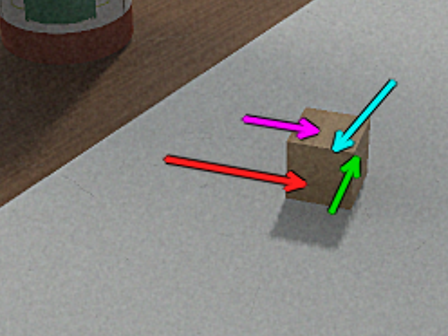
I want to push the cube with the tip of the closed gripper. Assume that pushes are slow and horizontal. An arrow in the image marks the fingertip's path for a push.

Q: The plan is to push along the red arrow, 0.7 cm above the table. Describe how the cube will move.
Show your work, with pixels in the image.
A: The push goes from (167, 159) to (302, 183).
In the image, it goes mostly right.
The center of mass is at (327, 157). Projected to the push's height, it's at (327, 169).
The push's line passes below the center of mass.
Pushing right, below the center of mass, turns it counterclockwise.
Answer: It slides, and turns counterclockwise by about 35° (seen from above).
